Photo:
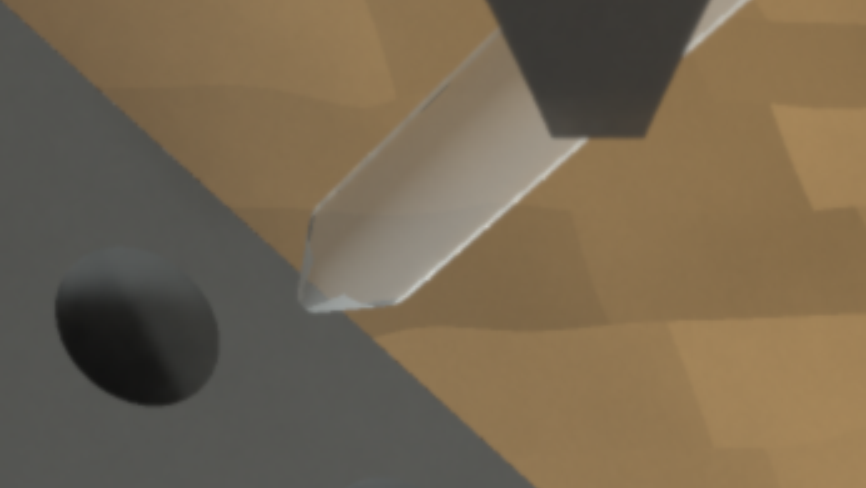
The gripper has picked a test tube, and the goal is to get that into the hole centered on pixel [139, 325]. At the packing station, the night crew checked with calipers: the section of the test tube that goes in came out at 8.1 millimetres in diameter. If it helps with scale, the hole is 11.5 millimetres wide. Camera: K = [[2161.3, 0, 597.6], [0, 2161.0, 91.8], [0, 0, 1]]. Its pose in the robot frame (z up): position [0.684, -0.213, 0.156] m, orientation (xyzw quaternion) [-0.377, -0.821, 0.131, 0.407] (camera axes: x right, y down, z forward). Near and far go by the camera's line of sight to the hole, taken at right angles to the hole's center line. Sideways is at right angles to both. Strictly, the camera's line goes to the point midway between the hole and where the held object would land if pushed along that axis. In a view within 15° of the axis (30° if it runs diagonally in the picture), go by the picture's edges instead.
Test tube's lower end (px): (311, 298)
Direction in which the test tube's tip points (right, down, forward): [-0.56, 0.50, 0.67]
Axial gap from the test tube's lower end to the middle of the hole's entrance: 6.1 mm
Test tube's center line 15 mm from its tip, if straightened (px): (431, 184)
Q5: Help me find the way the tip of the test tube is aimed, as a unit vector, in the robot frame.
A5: [-0.05, 0.00, -1.00]
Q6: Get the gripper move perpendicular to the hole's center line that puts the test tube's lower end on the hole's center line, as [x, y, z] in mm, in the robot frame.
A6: [6.2, -7.0, 0.0]
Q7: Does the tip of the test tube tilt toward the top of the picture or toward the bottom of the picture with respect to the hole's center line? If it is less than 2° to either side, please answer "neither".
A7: neither
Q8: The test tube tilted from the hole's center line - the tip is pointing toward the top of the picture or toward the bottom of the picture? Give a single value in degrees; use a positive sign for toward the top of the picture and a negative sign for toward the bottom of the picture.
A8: 0
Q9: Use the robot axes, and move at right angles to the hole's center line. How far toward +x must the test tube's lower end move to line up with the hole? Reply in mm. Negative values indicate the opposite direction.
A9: 6.2
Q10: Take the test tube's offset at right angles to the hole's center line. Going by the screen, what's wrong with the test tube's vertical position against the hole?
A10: It's low
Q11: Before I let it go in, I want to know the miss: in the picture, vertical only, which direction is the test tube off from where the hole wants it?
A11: Down
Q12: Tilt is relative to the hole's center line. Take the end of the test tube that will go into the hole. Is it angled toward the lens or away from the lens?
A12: Away from the lens
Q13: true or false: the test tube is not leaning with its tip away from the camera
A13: false
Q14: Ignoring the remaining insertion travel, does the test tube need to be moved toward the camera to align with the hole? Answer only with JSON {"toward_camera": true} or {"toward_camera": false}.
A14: {"toward_camera": true}
